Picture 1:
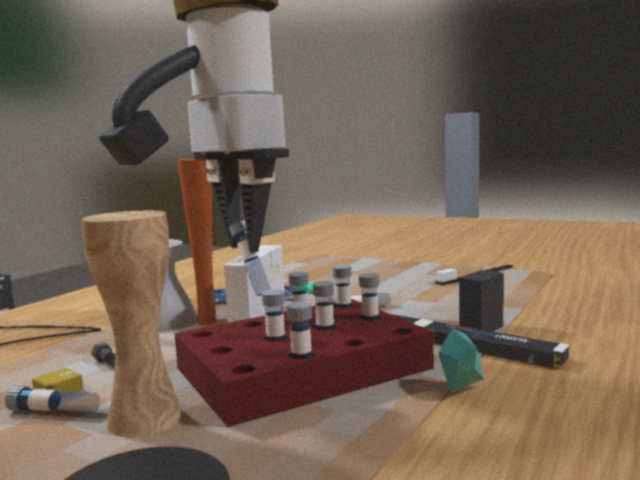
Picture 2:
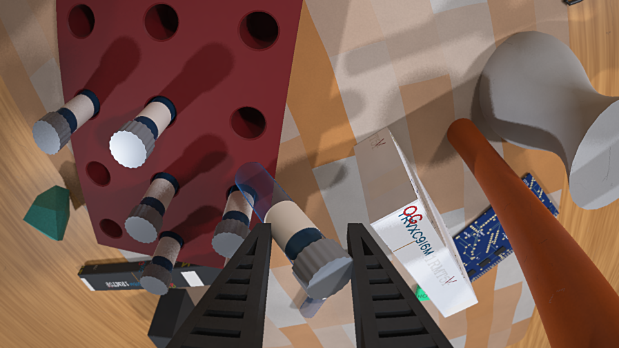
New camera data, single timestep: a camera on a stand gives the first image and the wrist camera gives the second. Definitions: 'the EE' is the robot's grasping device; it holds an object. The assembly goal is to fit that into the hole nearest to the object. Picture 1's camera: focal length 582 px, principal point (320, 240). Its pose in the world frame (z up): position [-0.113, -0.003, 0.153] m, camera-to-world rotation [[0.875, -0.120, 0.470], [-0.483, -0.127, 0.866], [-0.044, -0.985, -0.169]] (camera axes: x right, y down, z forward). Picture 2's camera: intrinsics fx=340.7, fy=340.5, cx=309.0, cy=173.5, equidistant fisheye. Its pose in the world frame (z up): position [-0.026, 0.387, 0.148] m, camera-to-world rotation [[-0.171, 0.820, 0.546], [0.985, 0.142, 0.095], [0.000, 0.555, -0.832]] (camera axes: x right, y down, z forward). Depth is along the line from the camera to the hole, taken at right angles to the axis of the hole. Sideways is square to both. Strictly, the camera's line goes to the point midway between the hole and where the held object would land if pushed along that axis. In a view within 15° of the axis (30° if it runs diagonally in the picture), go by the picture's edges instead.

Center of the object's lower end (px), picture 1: (263, 293)
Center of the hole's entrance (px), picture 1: (253, 323)
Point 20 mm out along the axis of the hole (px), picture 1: (252, 296)
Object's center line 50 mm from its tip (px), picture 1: (241, 231)
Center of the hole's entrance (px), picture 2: (247, 123)
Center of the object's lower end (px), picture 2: (249, 174)
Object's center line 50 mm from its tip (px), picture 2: (320, 265)
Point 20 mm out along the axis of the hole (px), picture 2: (239, 148)
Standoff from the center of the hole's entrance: 19.5 mm
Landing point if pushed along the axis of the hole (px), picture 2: (256, 148)
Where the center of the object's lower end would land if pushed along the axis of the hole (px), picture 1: (265, 319)
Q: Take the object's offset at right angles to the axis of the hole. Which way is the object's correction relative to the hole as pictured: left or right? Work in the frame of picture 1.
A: Left
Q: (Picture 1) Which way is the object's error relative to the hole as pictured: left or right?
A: Right
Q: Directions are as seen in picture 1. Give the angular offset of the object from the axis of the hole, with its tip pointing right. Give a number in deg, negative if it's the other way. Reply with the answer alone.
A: 16
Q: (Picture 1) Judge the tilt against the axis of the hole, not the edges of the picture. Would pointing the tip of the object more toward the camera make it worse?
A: Yes
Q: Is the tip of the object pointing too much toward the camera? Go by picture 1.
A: Yes
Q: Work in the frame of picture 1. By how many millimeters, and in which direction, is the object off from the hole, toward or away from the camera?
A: 8.0 mm away from the camera
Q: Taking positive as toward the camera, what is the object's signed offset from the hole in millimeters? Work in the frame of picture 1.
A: -8.0 mm
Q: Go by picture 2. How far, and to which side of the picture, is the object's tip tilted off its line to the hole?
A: 28° to the left
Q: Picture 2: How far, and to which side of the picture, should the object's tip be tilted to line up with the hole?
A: 28° to the right
